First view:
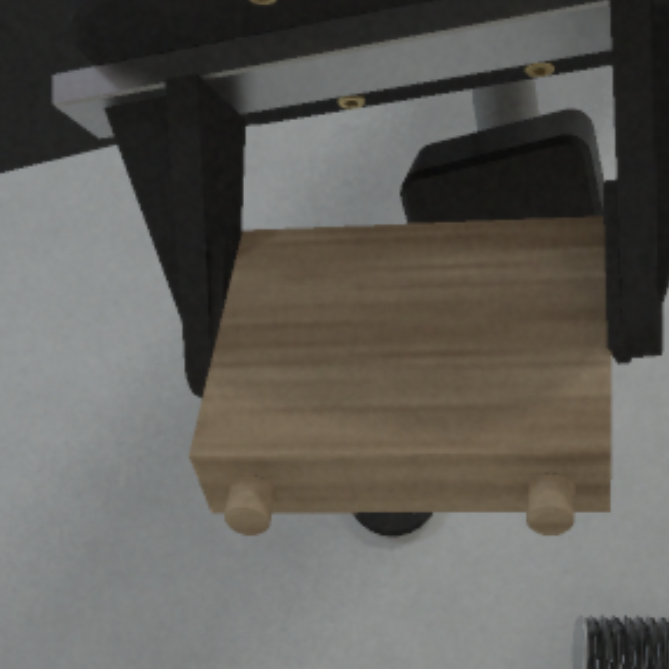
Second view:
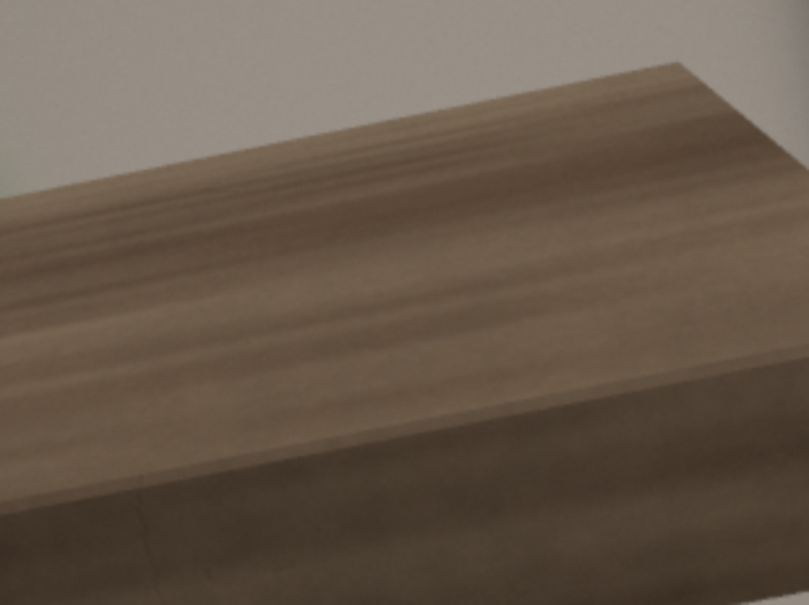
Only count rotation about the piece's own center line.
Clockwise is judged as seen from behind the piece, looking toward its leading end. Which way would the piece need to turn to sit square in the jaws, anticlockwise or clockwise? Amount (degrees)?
9 degrees clockwise
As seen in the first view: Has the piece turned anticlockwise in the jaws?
no
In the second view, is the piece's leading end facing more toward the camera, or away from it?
away
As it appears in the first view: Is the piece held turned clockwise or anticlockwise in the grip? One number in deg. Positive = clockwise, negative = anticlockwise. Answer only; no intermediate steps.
9
